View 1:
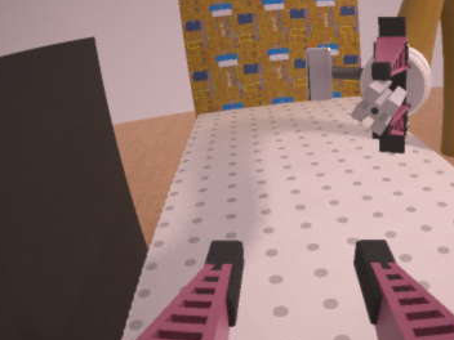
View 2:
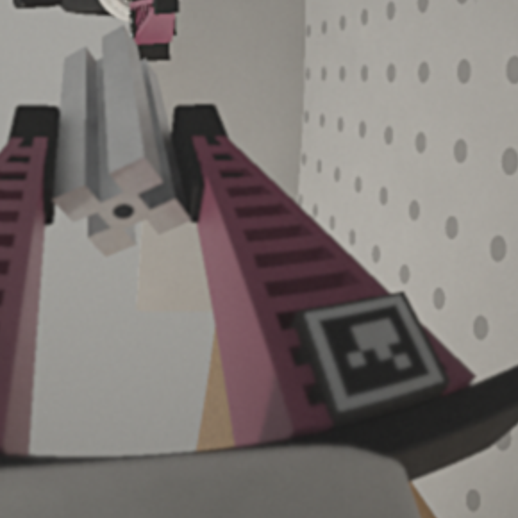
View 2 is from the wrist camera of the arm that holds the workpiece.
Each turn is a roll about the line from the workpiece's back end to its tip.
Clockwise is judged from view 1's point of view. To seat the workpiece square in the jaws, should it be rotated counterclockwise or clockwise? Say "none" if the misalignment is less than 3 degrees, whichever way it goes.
counterclockwise
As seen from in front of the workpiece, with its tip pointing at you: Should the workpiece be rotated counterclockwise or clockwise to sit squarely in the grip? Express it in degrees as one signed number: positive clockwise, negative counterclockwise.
-32
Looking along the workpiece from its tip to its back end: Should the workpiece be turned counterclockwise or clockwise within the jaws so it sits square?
counterclockwise
